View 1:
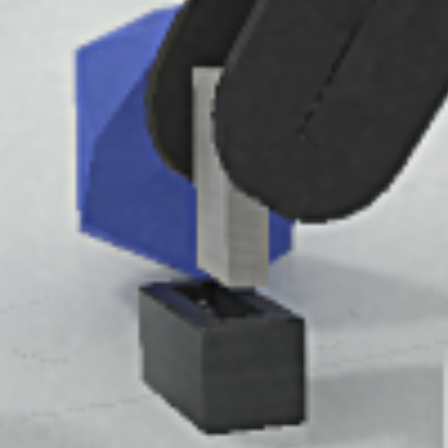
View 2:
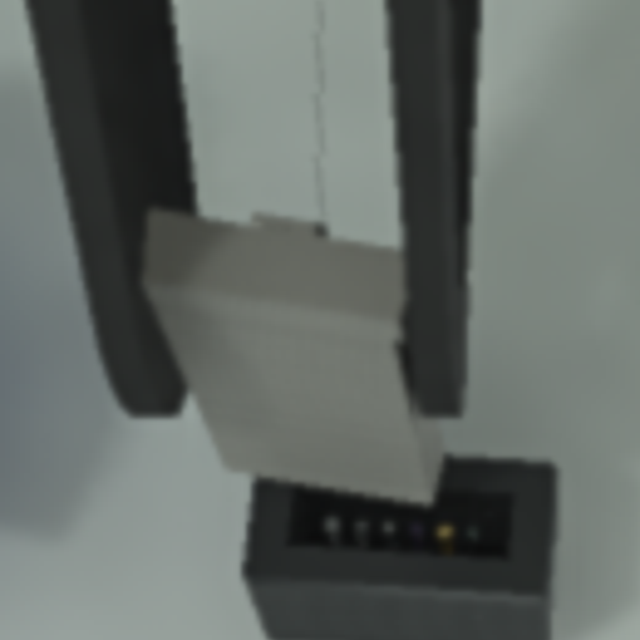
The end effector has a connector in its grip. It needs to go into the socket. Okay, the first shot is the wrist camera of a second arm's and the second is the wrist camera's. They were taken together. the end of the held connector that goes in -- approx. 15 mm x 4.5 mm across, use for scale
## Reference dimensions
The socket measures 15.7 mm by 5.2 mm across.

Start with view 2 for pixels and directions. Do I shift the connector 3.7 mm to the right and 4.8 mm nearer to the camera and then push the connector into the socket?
No. Swing the connector's top 2° to the right and 3° nearer to the camera, pivoting on its tip. Turn it 8° anticlockwise, as seen from its top. Then make that move, and guide it straight in.
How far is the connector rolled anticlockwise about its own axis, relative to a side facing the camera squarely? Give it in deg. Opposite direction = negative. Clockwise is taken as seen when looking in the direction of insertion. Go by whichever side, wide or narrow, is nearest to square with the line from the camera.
-29
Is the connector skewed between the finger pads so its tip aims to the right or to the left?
right
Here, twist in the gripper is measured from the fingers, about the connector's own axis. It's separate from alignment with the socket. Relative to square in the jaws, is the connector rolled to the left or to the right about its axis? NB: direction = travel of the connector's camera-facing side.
left
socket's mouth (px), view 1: (217, 300)
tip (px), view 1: (232, 277)
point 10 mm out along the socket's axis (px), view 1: (214, 208)
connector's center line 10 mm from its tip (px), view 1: (230, 187)
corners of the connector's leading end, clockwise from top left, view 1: (197, 267), (235, 265), (269, 287), (227, 289)
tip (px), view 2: (336, 461)
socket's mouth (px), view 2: (401, 519)
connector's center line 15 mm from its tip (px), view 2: (297, 340)
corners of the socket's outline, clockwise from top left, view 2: (294, 478), (514, 493), (508, 560), (286, 545)
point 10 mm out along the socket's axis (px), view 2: (389, 451)
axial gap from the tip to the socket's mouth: 1.1 mm
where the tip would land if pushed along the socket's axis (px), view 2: (337, 469)
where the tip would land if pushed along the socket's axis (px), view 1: (232, 286)
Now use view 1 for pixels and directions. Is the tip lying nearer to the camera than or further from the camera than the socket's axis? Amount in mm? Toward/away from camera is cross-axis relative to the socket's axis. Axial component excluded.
further, 5.8 mm
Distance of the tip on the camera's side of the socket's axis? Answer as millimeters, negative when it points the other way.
-5.8
